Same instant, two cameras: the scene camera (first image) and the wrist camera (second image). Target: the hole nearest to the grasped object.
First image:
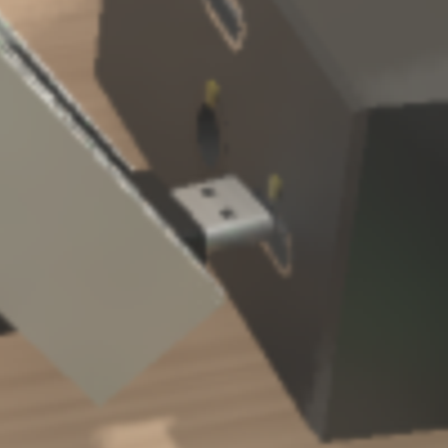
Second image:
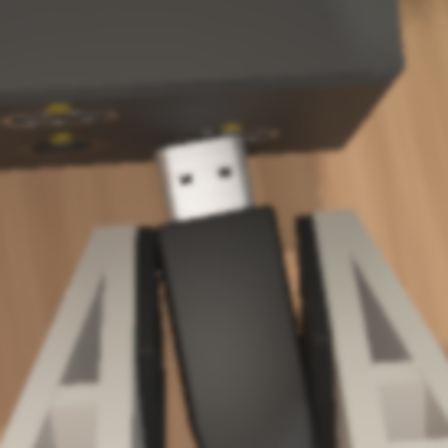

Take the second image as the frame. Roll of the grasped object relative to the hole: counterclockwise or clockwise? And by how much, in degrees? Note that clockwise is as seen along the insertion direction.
Counterclockwise, 1°
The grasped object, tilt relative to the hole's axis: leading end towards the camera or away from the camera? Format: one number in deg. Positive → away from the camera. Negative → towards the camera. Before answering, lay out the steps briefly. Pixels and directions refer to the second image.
If it were straight, the grasped object would be seen about 79° from end-on
It's seen about 84° from end-on
Its back end leans 84 - 79 = 5° away from the camera, so its leading end points towards the camera
Answer: -5
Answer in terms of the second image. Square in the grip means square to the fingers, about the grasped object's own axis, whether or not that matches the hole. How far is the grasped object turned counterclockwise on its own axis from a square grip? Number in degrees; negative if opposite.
-4
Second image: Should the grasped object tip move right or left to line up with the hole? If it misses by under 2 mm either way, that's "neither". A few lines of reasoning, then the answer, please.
Leading end at (198, 142), hole at (227, 136)
Gap along the axis ≈ 0.6 mm
Pushed straight in, it lands at (197, 136)
Its miss has a component of 29.6 px left
Scale that way ≈ 10.6 px/mm
Offset = 29.6 / 10.6 = 2.8 mm
Answer: Right
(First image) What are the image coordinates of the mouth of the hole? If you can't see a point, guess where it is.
(270, 231)
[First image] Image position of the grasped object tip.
(253, 206)
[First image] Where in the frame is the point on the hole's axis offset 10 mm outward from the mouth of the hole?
(156, 242)
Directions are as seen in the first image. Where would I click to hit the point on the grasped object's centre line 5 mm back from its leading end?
(199, 220)
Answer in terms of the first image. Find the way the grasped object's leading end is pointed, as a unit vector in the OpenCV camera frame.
[0.94, -0.21, 0.27]
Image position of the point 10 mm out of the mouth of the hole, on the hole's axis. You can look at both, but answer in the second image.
(235, 241)
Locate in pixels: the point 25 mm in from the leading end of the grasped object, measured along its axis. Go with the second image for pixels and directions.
(249, 409)
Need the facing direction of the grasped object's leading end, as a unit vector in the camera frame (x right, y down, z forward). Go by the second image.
[-0.19, -0.97, 0.16]
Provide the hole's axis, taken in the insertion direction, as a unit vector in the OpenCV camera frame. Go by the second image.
[-0.07, -0.97, 0.25]
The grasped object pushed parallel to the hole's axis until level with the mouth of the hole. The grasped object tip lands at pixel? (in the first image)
(260, 206)
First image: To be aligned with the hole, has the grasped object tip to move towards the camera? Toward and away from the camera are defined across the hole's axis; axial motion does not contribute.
Yes
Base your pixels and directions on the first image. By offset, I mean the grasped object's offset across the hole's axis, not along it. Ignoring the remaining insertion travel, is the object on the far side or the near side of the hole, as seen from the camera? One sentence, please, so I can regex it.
It is on the far side.
